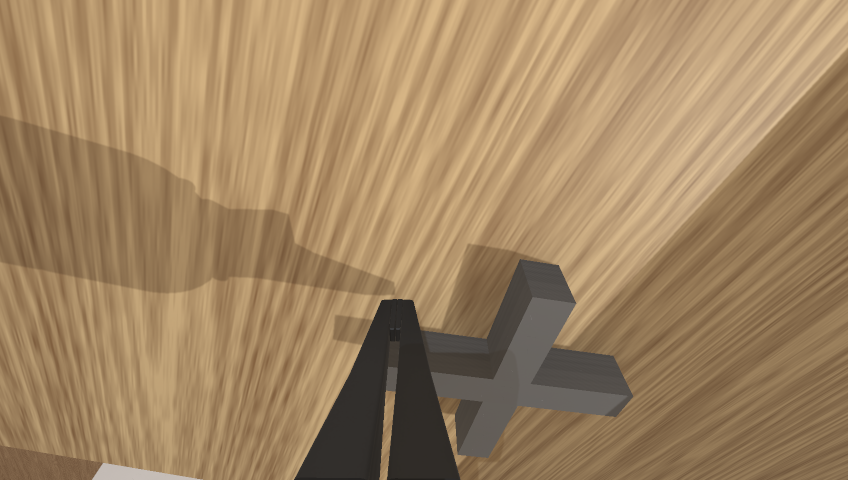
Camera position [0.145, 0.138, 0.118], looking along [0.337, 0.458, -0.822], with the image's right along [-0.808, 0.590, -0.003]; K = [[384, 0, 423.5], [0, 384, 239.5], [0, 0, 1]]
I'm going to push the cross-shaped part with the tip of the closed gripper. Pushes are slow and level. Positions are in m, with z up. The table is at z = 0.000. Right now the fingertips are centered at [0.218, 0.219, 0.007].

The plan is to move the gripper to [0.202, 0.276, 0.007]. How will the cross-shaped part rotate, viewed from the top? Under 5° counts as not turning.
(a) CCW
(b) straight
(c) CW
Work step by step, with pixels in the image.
The push goes from [397, 304] to [503, 363].
In the image, it goes mostly right.
The center of mass is at [501, 371]. Projected to the push's height, it's at [500, 364].
The push's line passes through the center of mass.
Pushing right, through the center of mass, slides it with almost no turn.
Answer: b
